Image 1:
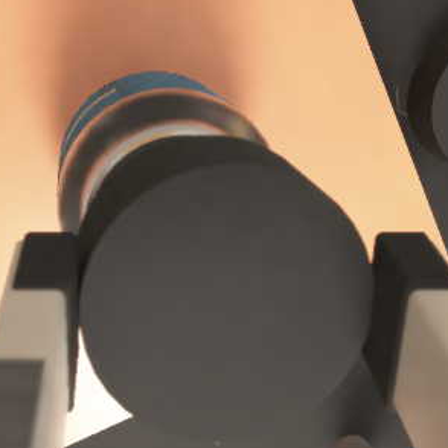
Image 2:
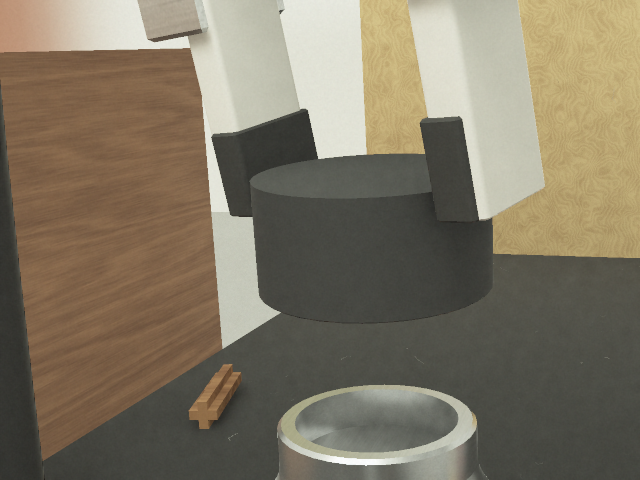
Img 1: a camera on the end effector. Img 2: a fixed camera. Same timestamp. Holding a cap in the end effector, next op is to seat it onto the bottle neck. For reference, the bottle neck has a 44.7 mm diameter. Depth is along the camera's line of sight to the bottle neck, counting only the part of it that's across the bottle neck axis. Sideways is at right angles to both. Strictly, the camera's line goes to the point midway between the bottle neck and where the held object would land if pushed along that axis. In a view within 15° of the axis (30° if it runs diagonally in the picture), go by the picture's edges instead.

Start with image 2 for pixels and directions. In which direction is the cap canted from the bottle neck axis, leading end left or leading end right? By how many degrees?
0°
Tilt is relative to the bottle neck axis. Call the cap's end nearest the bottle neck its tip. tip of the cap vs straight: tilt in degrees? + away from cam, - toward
+3°
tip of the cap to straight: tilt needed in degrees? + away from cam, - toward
-3°
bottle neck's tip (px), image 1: [182, 229]
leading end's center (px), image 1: [203, 263]
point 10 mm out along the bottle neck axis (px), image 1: [187, 240]
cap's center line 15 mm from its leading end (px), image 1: [217, 290]
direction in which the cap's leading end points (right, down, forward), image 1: [-0.09, -0.34, 0.94]
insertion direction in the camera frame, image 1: [-0.06, -0.30, 0.95]
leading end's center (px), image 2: [374, 284]
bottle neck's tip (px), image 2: [376, 418]
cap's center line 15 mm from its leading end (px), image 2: [371, 217]
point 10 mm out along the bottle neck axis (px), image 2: [374, 375]
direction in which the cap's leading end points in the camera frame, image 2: [0.06, 0.97, 0.26]
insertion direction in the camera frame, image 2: [0.06, 0.98, 0.20]
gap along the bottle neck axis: 31 mm
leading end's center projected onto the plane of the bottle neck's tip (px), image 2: [381, 417]
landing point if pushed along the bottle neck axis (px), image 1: [184, 224]
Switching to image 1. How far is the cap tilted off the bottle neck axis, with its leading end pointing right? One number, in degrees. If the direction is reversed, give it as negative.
-1
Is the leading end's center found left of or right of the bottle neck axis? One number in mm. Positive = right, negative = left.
1
